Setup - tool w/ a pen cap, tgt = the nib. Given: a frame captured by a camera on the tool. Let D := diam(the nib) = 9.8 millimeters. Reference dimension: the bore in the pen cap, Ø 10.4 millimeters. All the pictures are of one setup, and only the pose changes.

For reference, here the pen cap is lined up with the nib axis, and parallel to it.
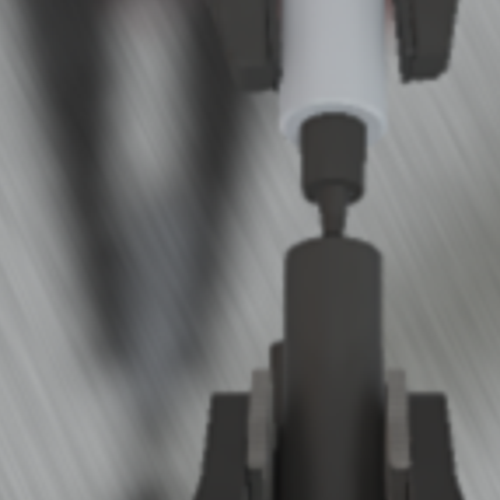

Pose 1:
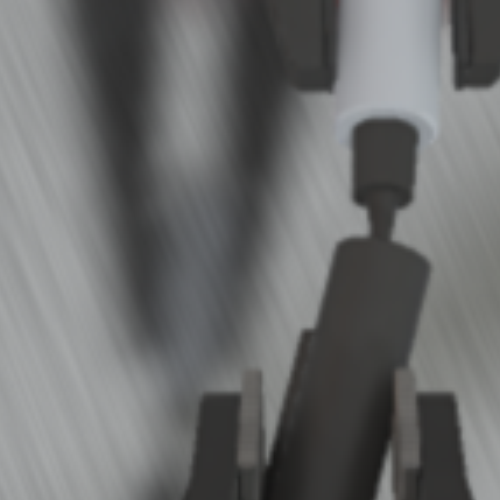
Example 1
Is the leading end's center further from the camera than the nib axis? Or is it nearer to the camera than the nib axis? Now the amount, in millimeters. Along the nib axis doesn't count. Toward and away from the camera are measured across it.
nearer, 2.4 mm

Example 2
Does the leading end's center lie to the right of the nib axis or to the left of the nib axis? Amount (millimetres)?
right, 0.5 mm
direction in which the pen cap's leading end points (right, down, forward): [0.24, -0.95, 0.19]

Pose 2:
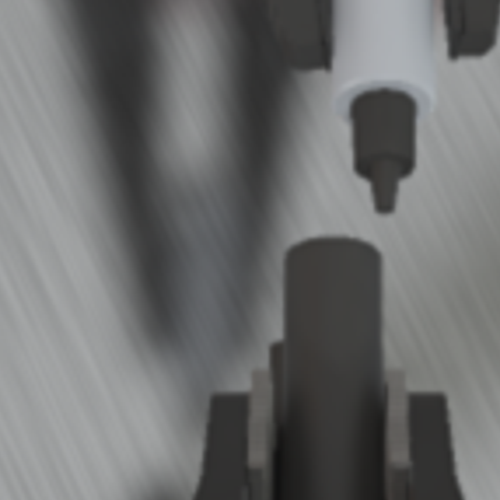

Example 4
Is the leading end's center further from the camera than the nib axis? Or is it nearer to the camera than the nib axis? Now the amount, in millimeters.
nearer, 2.9 mm

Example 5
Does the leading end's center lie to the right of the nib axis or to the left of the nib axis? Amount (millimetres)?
left, 7.2 mm
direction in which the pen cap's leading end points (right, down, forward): [0.00, -0.96, 0.26]
